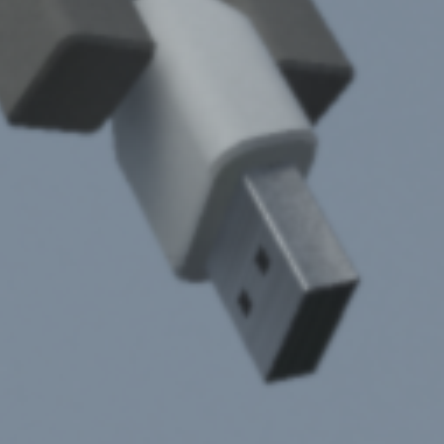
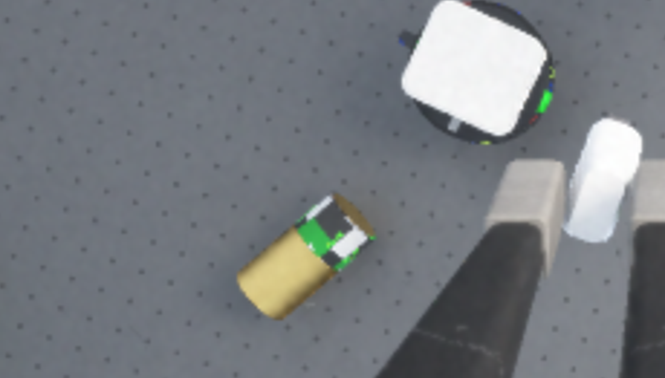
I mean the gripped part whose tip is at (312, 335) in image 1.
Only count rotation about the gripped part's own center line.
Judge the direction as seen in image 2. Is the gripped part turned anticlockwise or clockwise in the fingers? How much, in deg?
21° clockwise
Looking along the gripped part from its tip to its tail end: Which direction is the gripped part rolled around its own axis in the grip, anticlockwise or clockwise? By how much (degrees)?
21° anticlockwise
